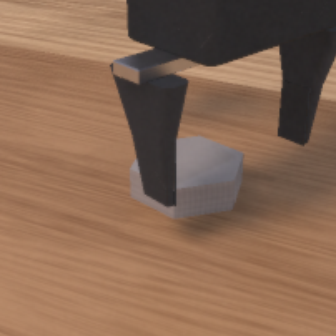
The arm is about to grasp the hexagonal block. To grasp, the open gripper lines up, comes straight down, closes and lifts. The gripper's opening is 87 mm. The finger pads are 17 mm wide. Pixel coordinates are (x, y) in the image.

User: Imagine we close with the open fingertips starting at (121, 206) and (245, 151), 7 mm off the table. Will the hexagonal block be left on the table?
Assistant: No.
